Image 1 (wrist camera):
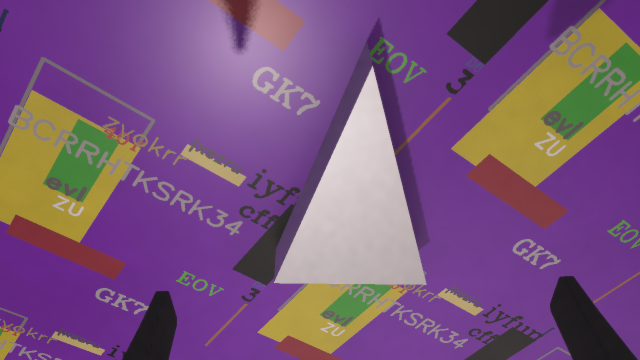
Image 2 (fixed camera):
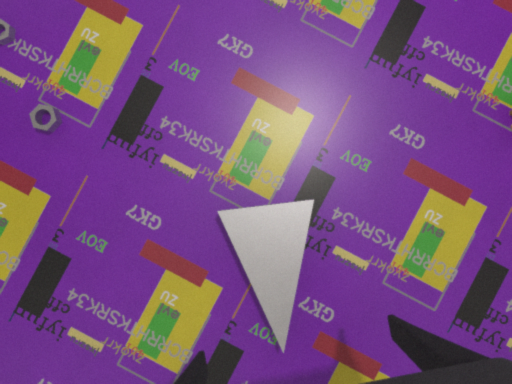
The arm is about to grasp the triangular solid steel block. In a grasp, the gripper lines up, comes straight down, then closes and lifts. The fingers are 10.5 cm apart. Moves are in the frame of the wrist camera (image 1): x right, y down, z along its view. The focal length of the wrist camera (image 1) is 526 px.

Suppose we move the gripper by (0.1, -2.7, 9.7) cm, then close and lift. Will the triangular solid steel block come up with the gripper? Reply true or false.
true

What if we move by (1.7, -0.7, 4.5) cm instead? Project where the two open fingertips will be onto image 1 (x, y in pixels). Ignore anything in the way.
(254, 256) and (545, 245)

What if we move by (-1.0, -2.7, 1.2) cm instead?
(150, 203) and (502, 190)
